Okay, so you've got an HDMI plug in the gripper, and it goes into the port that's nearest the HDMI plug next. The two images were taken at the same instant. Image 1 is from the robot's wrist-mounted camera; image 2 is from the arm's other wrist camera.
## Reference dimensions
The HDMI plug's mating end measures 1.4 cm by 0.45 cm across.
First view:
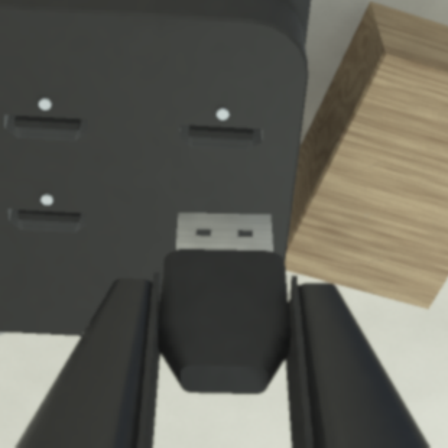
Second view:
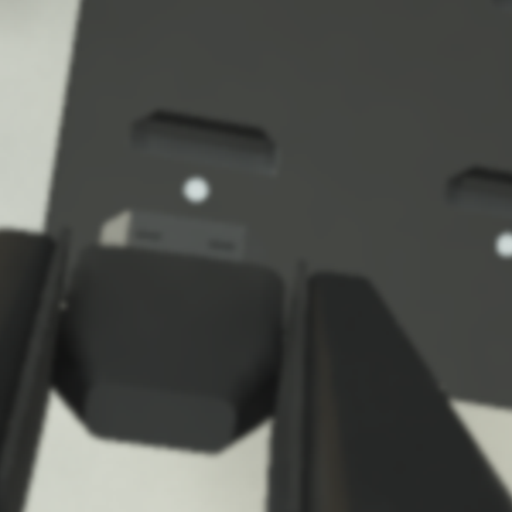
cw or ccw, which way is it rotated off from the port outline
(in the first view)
ccw
